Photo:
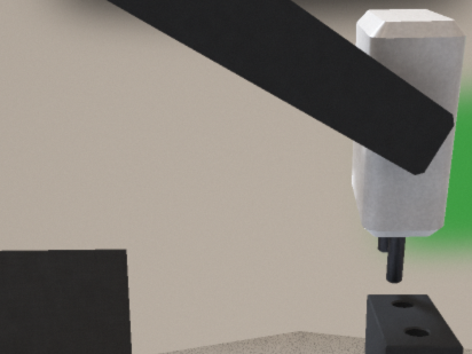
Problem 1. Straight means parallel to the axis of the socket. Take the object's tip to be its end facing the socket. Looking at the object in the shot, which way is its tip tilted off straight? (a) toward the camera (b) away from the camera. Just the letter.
b

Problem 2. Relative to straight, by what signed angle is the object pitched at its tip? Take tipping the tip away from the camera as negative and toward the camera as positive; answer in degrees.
-12°

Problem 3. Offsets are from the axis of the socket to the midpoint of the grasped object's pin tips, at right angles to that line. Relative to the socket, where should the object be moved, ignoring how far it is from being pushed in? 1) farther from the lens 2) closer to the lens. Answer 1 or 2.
2

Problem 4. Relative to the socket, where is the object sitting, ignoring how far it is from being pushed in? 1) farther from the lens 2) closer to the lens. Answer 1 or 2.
1

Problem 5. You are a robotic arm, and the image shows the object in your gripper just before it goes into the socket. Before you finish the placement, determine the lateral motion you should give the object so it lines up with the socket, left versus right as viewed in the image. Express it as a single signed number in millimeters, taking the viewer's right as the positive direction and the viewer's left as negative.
+6.0 mm
